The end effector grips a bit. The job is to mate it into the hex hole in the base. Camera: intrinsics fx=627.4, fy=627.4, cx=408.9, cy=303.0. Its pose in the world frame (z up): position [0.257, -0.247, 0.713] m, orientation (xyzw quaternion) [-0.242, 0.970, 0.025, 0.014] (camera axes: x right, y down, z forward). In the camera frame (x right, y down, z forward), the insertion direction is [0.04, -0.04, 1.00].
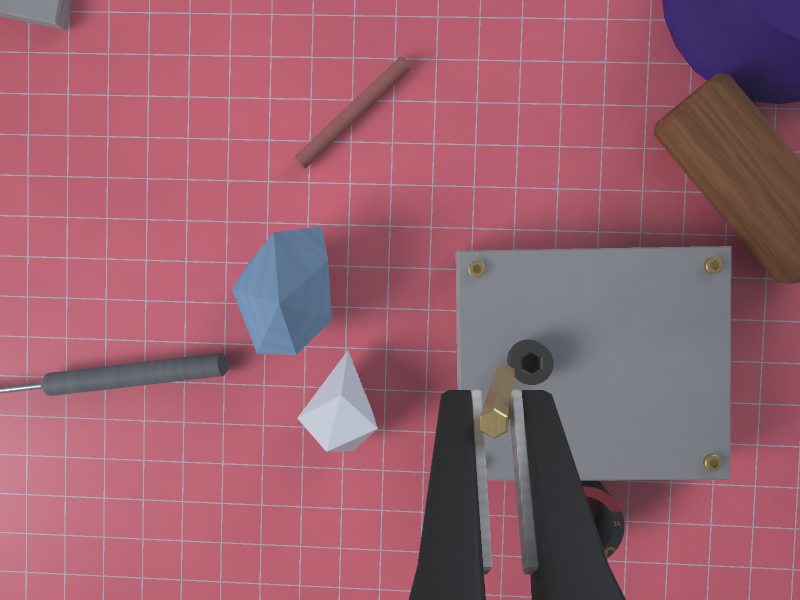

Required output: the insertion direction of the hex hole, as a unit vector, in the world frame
[0.00, 0.00, -1.00]
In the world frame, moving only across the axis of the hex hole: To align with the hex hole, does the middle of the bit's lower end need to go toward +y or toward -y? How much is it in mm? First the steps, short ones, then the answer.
Move to the right ≈ 9.7 mm, along [-0.88, -0.47, 0.00]
Move toward the bottom of the picture ≈ 0.2 mm, along [-0.47, 0.88, 0.00]
y: 9.7 × -0.47 + 0.2 × 0.88 = -4.4 mm
Answer: -y, 4.4 mm
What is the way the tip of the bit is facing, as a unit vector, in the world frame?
[-0.13, -0.07, -0.99]
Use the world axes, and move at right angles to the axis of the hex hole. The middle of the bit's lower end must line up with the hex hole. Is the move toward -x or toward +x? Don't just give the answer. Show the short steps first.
Move to the right ≈ 9.7 mm, along [-0.88, -0.47, 0.00]
Move toward the bottom of the picture ≈ 0.2 mm, along [-0.47, 0.88, 0.00]
x: 9.7 × -0.88 + 0.2 × -0.47 = -8.6 mm
Answer: -x
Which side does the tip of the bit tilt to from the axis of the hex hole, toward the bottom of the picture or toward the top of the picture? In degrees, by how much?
0 degrees
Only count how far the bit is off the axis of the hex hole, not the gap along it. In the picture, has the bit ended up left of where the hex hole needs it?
Yes
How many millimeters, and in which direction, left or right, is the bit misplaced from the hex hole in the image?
9.7 mm, left
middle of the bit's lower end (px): (505, 373)
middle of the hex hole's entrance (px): (531, 363)
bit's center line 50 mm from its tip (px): (495, 417)
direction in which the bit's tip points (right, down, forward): [0.19, -0.04, 0.98]
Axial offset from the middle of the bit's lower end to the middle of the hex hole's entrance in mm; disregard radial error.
Can't tell exactly from nearly end-on: about 11 to 30 mm. A side view would settle it.
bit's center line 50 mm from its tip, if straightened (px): (538, 418)
